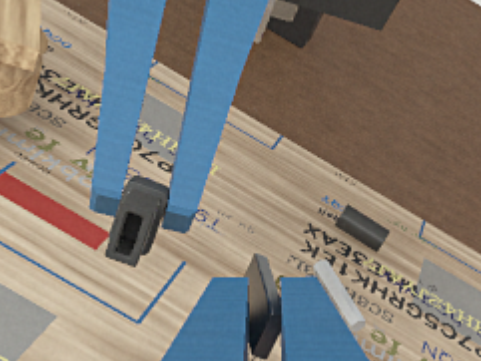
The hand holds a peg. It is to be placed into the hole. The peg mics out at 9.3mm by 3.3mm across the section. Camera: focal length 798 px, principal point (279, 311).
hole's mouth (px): (128, 235)
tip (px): (252, 272)
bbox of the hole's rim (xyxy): [114, 212, 143, 257]
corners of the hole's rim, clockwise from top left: (127, 212), (143, 218), (130, 257), (114, 252)
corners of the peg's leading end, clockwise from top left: (255, 251), (268, 257), (250, 293), (237, 287)
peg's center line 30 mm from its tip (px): (265, 323)
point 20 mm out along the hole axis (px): (115, 260)
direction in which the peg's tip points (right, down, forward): [-0.11, -0.37, 0.92]
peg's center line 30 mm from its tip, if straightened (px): (254, 319)
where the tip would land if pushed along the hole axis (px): (252, 272)
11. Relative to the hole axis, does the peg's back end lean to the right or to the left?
right
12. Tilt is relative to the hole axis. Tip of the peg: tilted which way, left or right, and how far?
4° to the left
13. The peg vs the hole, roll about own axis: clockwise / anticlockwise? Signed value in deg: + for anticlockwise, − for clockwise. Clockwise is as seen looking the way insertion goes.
-4
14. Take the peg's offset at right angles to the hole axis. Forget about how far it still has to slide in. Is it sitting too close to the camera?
No
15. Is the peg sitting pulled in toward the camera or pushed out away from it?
Pushed out away from the camera, 1.9 mm.
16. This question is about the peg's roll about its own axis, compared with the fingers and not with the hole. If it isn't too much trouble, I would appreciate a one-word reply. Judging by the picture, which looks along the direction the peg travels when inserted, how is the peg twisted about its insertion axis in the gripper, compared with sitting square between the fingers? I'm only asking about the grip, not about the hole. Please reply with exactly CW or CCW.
CW
